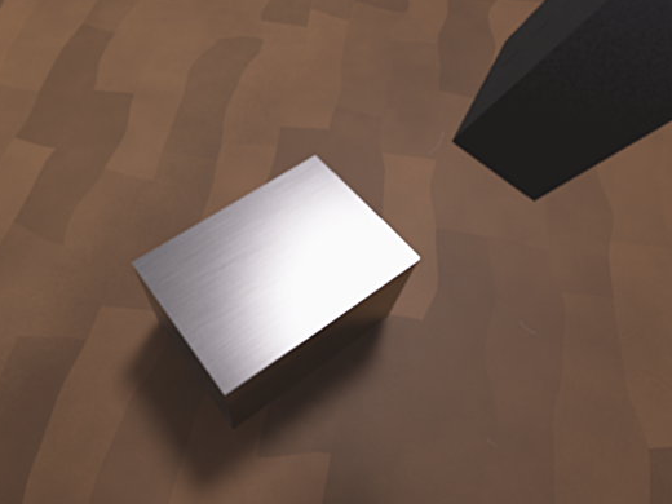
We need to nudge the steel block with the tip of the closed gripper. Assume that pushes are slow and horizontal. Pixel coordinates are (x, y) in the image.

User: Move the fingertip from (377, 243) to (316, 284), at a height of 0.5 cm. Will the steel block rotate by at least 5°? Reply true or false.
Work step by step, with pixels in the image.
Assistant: In the image, it goes mostly left.
The center of mass is at (274, 292). Projected to the push's height, it's at (273, 313).
The push's line passes through the center of mass.
Pushing left, through the center of mass, slides it with almost no turn.
Answer: false
